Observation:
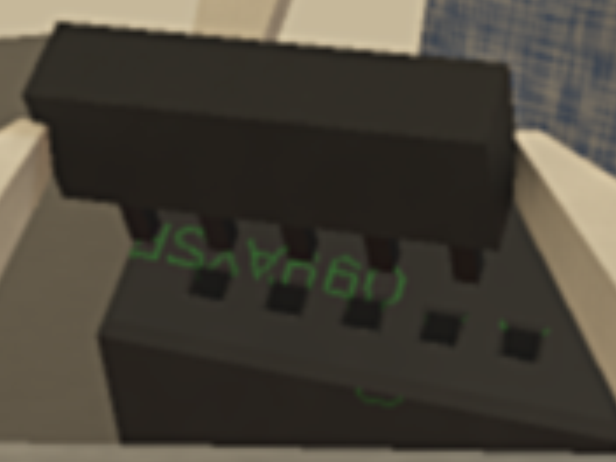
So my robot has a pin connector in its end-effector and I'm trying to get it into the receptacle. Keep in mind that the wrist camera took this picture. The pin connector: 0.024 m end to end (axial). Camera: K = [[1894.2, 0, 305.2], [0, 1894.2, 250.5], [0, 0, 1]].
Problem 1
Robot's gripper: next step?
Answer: Tilt the pin connector's back end 6.7 degrees to the right, pivoting on its leading end. Move the pin connector 0.0055 m to the right and 0.0017 m away from the viewer. Then guide it straight in.
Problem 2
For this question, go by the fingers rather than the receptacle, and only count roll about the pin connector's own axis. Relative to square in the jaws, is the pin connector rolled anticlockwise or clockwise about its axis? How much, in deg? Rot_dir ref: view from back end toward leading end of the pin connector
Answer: 15.4 degrees clockwise
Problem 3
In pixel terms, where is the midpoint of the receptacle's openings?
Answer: [362, 310]
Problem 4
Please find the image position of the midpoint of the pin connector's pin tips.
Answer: [303, 251]
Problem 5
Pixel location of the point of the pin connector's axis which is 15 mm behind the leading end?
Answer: [277, 147]
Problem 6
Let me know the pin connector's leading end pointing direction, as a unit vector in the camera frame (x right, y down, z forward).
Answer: [0.15, 0.61, 0.78]
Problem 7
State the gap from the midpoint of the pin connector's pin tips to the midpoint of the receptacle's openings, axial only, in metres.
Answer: 0.0123
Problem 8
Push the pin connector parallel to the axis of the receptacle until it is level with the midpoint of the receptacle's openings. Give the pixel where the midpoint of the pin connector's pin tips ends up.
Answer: [308, 326]
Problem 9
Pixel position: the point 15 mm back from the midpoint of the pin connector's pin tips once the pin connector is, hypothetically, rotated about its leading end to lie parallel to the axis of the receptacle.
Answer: [297, 148]
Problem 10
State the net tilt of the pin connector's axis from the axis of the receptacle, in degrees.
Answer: 6.7
